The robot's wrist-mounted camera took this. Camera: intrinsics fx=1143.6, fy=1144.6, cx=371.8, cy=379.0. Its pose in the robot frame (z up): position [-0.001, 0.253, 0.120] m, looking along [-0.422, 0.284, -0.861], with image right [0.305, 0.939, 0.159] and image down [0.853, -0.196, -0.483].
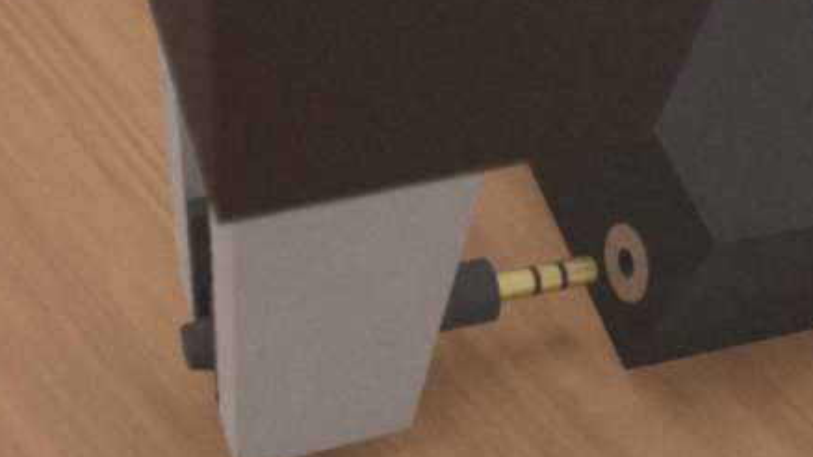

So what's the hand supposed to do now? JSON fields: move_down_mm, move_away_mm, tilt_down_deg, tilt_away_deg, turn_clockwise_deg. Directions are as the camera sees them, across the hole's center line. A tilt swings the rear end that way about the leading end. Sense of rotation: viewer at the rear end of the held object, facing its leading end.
{"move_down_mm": 0.0, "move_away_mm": -0.1, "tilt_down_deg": 0, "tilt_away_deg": 0, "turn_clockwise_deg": 0}
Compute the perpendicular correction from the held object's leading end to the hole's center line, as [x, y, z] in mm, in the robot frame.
[0.1, 0.0, 0.1]
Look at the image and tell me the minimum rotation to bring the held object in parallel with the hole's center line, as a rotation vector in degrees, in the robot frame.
[0, 0, 0]
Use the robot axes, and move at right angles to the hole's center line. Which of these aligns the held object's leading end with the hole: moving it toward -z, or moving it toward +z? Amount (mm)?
0 mm
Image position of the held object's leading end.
(592, 269)
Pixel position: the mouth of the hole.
(626, 263)
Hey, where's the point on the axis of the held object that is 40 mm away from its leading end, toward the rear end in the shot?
(272, 331)
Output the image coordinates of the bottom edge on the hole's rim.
(628, 278)
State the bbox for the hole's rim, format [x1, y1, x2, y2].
[618, 247, 634, 278]
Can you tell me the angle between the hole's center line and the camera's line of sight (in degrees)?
60 degrees
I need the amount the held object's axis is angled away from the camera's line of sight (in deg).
61 degrees
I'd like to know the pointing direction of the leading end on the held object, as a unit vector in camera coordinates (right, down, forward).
[0.94, -0.20, 0.29]
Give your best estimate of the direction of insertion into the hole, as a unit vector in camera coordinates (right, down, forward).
[0.94, -0.20, 0.28]
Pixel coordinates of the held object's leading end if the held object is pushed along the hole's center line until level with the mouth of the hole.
(625, 262)
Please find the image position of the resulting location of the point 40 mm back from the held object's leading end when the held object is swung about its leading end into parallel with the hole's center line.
(271, 330)
